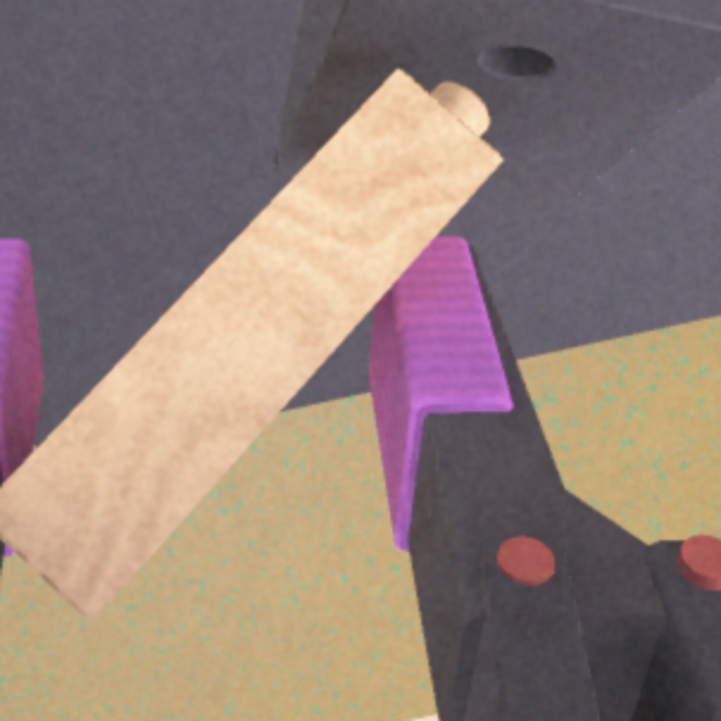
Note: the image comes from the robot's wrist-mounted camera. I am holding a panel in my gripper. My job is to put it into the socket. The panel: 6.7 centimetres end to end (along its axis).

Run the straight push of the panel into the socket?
Not yet. Tilt the panel's back end 31° to the right and 8° further from the camera, pivoting on its tip. Shift the panel 5 mm to the right and 1 mm nearer to the camera. Then push it straight in.
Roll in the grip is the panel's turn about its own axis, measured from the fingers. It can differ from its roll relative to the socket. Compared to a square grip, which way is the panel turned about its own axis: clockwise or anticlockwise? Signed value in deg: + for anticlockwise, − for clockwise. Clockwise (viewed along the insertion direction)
-7
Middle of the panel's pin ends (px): (434, 145)
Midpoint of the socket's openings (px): (479, 109)
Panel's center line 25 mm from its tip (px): (300, 292)
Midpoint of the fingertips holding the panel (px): (206, 312)
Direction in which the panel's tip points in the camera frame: [0.66, -0.70, 0.28]
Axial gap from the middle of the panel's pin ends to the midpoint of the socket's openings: 5 mm
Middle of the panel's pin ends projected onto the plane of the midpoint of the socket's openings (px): (439, 107)
